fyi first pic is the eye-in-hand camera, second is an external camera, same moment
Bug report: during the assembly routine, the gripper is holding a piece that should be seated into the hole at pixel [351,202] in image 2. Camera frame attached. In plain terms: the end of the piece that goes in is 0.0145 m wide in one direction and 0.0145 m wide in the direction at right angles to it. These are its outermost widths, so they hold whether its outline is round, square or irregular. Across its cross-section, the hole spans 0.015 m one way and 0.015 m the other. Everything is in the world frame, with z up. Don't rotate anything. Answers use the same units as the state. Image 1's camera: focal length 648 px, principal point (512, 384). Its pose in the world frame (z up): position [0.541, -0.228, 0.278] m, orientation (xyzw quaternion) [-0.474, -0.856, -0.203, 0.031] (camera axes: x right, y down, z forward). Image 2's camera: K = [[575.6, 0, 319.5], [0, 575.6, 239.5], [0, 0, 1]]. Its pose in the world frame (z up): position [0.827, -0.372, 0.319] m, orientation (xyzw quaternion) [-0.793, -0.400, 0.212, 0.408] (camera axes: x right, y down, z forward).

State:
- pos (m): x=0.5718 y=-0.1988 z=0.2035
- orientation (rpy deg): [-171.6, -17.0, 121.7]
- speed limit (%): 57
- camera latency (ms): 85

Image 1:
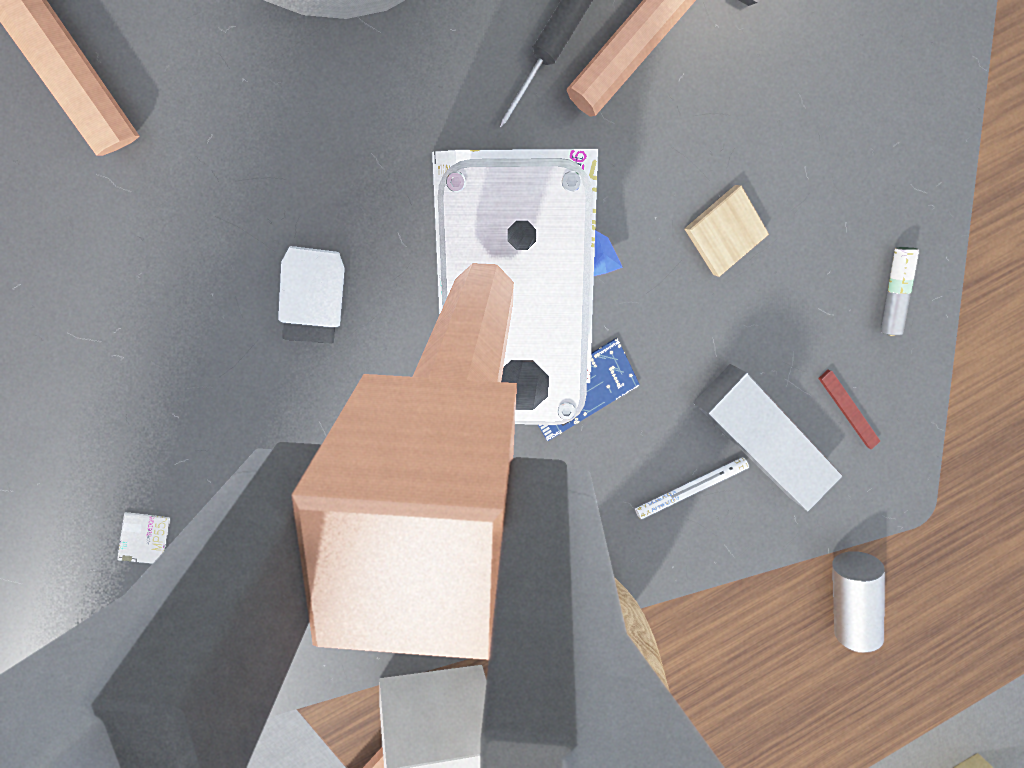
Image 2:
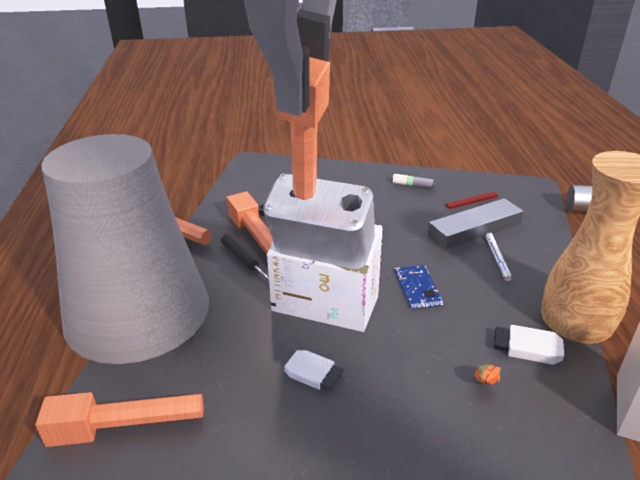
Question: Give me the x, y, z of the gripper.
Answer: x=0.5718 y=-0.1988 z=0.2035

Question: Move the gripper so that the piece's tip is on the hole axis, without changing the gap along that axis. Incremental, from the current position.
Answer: x=0.0195 y=0.0232 z=0.0027
